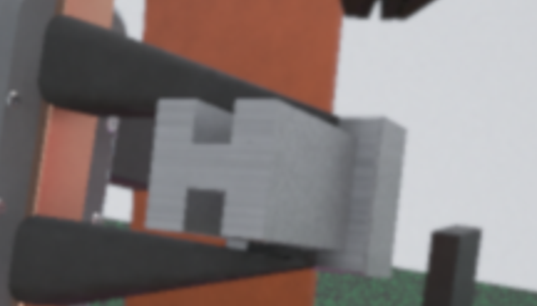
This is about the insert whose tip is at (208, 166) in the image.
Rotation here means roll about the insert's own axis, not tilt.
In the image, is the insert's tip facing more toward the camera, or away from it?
toward
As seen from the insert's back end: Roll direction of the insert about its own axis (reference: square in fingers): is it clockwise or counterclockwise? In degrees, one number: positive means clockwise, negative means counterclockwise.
+3
